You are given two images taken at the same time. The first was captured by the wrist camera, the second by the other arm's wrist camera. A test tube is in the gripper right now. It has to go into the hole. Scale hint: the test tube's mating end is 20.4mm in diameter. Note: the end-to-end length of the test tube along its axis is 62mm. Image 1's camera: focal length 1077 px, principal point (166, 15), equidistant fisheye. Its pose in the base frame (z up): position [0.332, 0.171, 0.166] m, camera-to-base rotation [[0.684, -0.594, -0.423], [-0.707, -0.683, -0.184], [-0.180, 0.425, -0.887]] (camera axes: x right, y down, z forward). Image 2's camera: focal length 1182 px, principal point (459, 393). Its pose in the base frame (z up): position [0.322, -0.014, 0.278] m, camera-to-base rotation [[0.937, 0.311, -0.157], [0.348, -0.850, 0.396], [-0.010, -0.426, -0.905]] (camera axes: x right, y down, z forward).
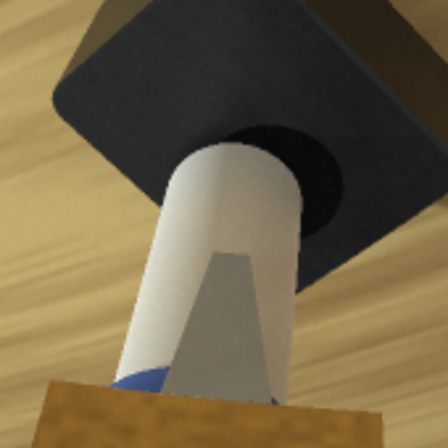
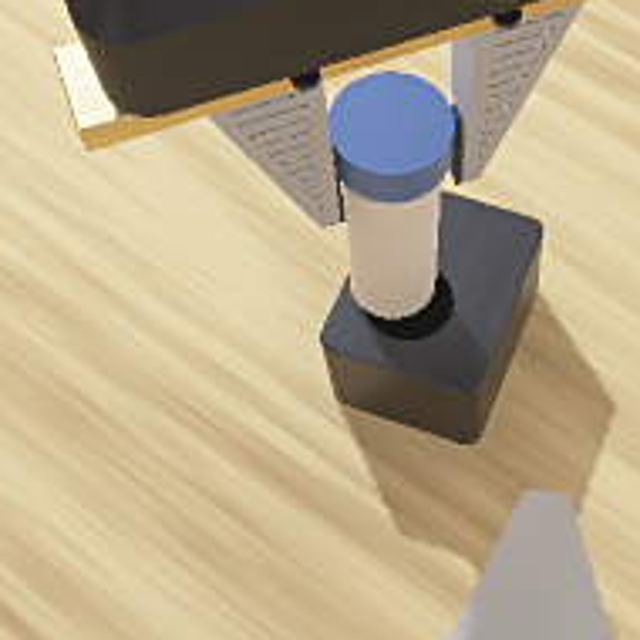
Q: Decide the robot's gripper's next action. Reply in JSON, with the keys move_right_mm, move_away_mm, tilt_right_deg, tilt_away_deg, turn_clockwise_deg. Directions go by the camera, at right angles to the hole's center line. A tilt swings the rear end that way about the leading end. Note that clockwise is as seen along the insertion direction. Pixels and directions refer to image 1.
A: {"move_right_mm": 5.2, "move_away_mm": -2.5, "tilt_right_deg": -2, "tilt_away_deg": 3, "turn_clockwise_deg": 0}

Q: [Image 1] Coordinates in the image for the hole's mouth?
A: (272, 185)

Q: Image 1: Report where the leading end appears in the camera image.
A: (234, 198)

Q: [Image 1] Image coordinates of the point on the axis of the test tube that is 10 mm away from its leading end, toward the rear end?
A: (228, 235)

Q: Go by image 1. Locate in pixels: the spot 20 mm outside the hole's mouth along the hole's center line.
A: (257, 268)

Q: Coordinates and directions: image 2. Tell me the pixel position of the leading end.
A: (392, 282)

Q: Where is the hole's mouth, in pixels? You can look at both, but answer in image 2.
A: (409, 301)

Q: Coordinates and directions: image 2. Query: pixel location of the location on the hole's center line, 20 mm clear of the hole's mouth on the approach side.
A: (404, 256)

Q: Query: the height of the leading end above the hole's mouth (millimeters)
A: 1.5

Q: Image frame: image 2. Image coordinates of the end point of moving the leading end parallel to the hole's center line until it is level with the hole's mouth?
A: (393, 285)

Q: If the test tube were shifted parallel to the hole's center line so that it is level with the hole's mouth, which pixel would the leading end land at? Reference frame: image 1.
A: (235, 192)

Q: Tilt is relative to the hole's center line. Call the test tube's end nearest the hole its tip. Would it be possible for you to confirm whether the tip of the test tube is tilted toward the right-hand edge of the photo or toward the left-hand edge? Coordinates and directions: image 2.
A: It is tilted toward the left-hand edge.
